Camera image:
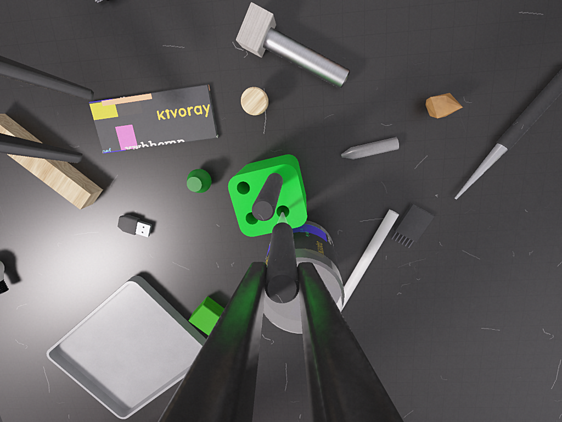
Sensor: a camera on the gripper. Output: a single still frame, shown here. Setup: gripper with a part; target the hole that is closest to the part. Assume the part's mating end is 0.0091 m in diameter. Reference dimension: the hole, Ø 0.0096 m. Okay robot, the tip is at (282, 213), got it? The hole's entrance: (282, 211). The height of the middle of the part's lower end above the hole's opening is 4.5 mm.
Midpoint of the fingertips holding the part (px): (282, 269)
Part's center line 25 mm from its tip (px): (282, 221)
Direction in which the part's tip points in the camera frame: [0.01, -0.19, 0.98]
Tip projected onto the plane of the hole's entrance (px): (282, 211)
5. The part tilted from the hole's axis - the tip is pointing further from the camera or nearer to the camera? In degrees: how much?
6 degrees further
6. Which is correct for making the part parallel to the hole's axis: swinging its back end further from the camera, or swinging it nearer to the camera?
Further
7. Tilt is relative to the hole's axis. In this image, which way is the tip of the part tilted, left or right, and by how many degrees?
Left, 2 degrees
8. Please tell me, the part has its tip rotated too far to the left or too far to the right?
Too far to the left.
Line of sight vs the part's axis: 11 degrees
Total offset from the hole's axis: 0.0 mm
